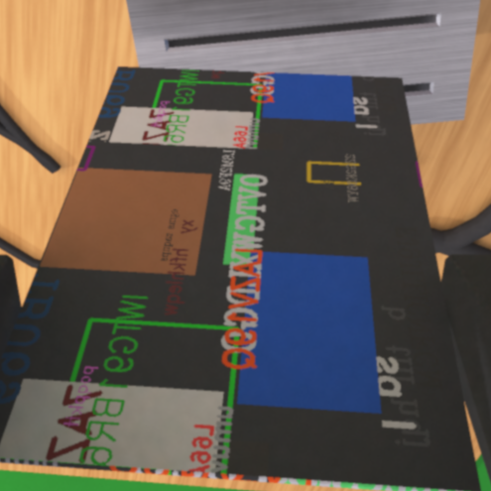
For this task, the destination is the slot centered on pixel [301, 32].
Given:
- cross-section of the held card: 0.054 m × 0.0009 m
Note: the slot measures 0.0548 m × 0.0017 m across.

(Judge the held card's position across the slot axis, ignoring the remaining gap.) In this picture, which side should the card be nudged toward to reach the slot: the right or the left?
It should be nudged toward the right.

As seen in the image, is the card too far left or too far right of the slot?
Too far left

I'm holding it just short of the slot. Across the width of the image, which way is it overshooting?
To the left.

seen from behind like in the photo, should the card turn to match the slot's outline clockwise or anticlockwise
anticlockwise

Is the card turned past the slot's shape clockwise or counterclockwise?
clockwise

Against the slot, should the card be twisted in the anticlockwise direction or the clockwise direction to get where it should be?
anticlockwise

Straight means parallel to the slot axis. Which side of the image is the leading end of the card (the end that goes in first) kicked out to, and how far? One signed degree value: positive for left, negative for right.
-5.4°

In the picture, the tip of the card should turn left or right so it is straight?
left
